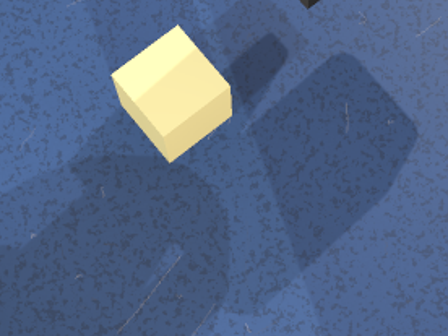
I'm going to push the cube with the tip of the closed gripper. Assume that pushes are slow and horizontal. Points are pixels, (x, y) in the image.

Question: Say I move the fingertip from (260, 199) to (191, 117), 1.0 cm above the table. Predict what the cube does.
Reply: It slides along with almost no turn.
